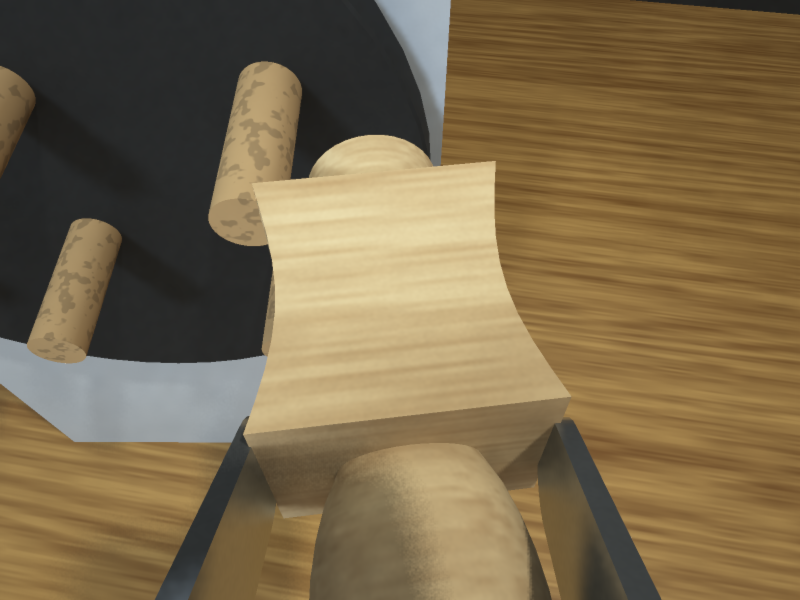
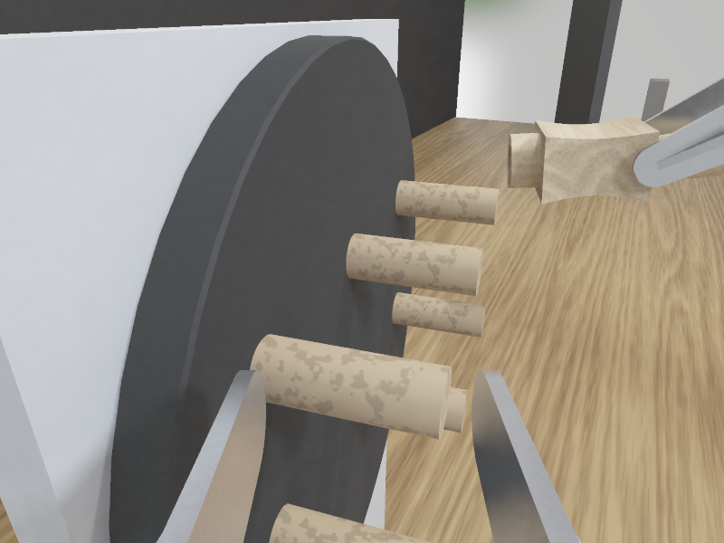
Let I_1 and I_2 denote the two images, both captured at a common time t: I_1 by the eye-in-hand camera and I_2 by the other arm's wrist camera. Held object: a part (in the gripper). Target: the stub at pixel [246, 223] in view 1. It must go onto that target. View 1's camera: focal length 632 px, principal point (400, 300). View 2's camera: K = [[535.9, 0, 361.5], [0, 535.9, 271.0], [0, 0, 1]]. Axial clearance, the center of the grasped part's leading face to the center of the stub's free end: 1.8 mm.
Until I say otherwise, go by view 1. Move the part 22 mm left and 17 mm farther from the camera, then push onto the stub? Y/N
No. Swing the part's tail end 6° left and 6° farther from the camera, pivoting on its leading end. Then make that move, and slide it straight on.
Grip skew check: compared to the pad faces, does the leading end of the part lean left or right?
Left
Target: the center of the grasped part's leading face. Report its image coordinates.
(372, 186)
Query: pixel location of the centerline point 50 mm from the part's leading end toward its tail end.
(408, 448)
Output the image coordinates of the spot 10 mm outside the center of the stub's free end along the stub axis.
(239, 265)
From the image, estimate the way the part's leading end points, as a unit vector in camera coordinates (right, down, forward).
[-0.12, -0.79, 0.60]
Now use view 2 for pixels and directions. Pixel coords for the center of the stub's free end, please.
(496, 207)
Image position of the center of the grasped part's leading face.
(509, 161)
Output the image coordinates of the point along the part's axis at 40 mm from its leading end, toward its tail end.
(608, 157)
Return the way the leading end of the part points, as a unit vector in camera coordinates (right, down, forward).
[-0.98, 0.00, 0.19]
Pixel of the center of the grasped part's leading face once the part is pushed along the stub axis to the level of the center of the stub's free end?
(504, 161)
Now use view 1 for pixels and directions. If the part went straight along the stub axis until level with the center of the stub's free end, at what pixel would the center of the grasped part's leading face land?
(372, 178)
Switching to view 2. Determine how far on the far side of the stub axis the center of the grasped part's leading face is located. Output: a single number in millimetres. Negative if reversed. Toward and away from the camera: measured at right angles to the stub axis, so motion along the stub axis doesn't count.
+21
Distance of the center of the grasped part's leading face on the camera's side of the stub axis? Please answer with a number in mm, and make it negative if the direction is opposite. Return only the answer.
-21
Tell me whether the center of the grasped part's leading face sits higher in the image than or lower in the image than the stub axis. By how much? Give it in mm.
Higher, 19 mm
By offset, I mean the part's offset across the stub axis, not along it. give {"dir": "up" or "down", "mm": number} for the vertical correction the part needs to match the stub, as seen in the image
{"dir": "down", "mm": 19}
